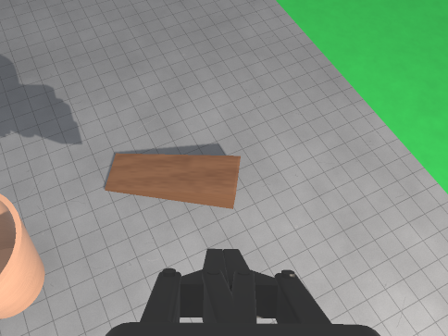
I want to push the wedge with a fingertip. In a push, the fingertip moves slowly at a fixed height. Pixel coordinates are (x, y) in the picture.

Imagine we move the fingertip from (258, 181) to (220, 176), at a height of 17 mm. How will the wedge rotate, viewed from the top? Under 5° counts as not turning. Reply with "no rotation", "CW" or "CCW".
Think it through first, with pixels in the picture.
In the picture, it goes mostly left.
The center of mass is at (189, 178). Projected to the push's height, it's at (189, 173).
The push's line passes through the center of mass.
Pushing left, through the center of mass, slides it with almost no turn.
Answer: no rotation
